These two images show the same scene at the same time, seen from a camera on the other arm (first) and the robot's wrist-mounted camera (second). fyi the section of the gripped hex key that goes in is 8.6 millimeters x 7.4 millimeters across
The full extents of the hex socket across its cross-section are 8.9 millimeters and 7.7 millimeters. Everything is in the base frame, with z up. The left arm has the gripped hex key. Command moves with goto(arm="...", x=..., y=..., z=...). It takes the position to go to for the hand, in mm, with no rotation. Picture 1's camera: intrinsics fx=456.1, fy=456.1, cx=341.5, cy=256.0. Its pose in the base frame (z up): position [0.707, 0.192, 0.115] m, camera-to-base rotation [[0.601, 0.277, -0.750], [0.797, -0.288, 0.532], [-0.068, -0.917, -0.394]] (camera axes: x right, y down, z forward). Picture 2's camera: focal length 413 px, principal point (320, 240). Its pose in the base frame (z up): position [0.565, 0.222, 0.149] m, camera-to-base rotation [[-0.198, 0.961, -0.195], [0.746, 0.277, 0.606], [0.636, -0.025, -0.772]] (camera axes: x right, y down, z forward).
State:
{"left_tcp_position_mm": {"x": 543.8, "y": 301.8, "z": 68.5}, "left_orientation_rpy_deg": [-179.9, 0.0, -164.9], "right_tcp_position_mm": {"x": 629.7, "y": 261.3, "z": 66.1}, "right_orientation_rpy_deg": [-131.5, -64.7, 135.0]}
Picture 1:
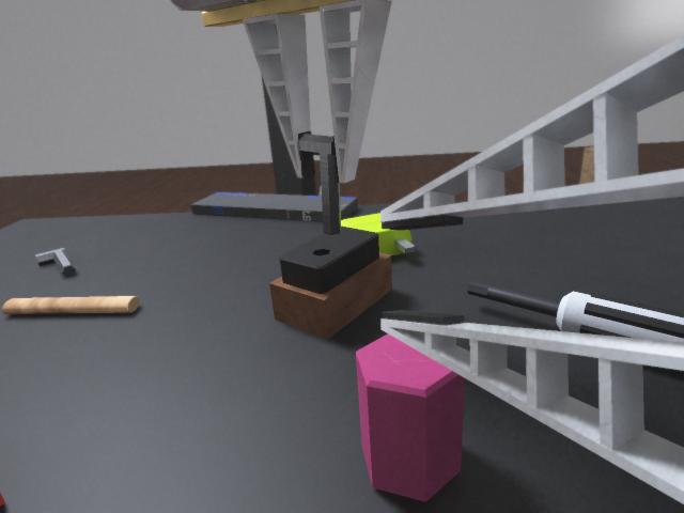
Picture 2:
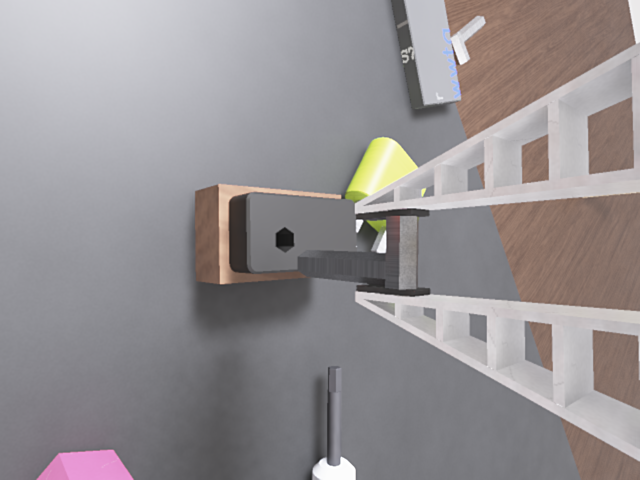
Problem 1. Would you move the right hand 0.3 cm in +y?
goto(arm="right", x=629.7, y=264.3, z=66.1)

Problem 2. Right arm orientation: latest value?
[-131.5, -64.7, 135.0]
